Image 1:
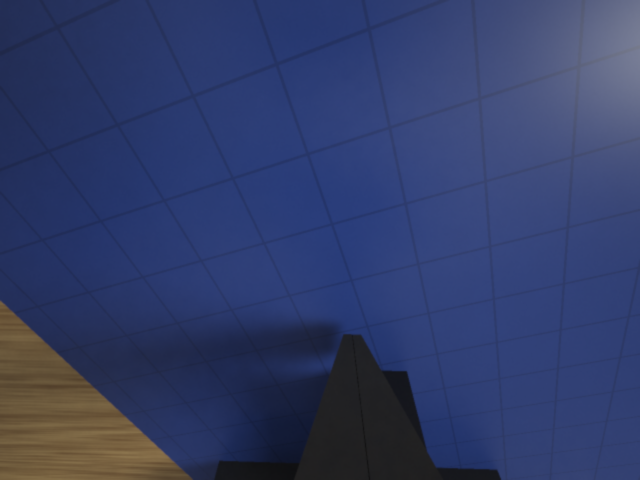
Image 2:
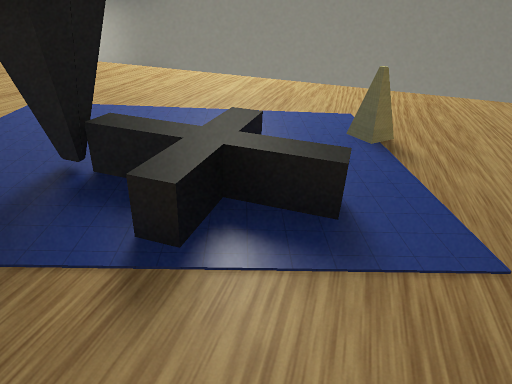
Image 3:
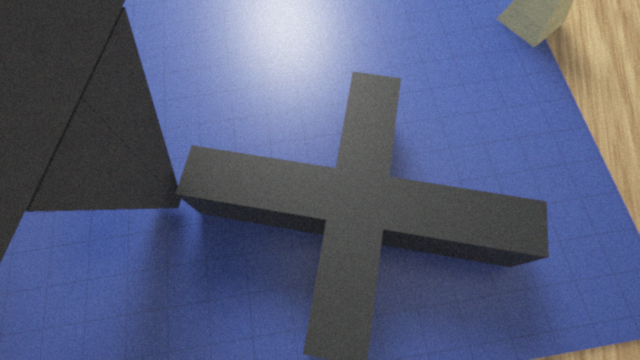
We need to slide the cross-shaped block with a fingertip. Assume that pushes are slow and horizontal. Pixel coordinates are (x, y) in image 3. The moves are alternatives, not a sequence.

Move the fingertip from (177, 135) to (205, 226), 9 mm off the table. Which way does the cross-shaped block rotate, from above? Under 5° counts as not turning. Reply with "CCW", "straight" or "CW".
CCW

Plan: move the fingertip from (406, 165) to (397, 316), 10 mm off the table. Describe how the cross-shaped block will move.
It slides, and turns clockwise by about 35° (seen from above).

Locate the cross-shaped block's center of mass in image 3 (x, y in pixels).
(355, 208)

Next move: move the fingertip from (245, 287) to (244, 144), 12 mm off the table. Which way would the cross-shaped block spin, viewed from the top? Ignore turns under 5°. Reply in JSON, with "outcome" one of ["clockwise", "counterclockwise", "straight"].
{"outcome": "clockwise"}

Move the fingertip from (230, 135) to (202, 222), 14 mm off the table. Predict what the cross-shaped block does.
It slides, and turns counterclockwise by about 25° (seen from above).

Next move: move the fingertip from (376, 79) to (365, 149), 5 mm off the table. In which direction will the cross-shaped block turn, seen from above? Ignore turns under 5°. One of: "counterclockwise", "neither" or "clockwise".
neither

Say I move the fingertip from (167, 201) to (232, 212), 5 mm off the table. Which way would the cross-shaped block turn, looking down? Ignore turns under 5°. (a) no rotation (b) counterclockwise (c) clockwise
a

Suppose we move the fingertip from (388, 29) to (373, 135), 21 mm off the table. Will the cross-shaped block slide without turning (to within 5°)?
Yes.

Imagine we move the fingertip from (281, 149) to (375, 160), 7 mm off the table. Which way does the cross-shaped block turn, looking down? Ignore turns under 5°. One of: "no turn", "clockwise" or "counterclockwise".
clockwise

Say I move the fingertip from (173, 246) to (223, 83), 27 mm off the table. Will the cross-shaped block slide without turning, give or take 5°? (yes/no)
no

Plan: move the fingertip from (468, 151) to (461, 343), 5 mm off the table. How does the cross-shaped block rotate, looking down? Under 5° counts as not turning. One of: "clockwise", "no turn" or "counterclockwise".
clockwise

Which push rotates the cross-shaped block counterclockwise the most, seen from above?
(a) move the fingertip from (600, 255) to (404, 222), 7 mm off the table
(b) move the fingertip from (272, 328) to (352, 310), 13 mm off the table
(b)
